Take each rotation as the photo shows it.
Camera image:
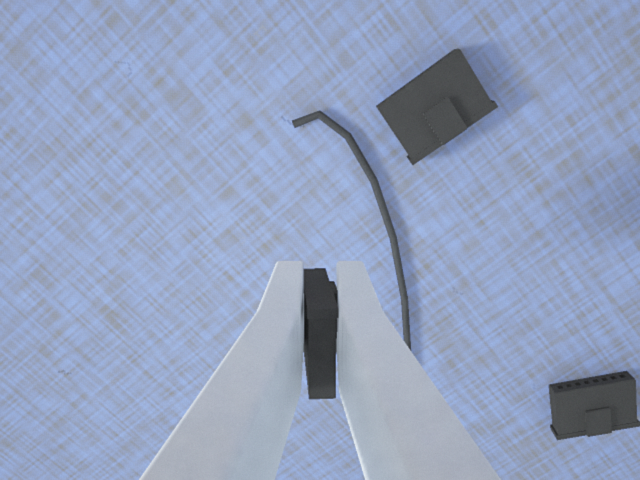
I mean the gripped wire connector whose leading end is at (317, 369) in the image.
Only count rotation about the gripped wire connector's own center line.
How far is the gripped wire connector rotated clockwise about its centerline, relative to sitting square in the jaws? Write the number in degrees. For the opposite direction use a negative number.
-4
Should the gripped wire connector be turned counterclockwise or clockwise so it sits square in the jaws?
Clockwise
